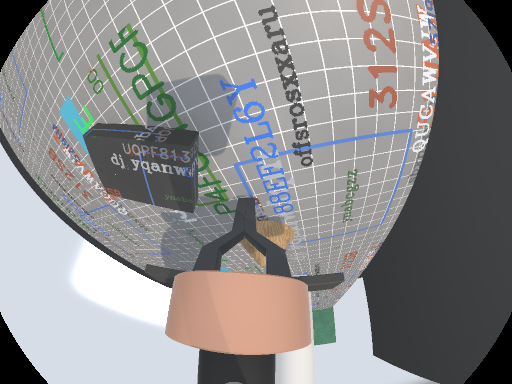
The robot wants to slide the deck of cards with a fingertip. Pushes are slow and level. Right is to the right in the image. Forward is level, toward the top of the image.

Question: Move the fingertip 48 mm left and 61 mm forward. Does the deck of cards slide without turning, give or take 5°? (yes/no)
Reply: no
